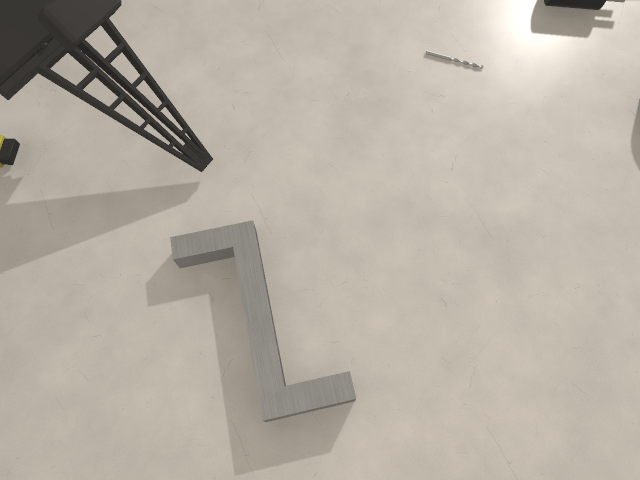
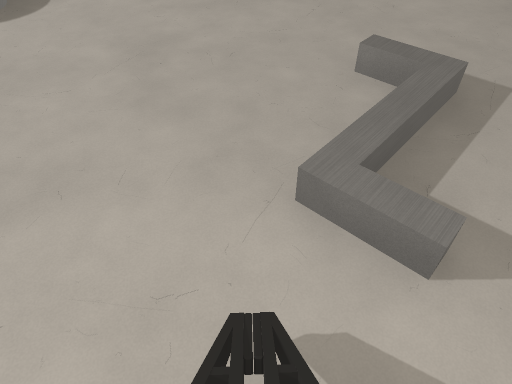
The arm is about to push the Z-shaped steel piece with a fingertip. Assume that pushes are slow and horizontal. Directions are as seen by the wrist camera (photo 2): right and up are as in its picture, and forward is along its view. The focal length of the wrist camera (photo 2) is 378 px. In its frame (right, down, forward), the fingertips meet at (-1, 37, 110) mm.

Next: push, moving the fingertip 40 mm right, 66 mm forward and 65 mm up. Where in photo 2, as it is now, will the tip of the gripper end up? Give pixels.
(339, 131)

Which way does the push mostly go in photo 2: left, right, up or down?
up

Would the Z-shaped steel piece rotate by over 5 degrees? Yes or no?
Yes
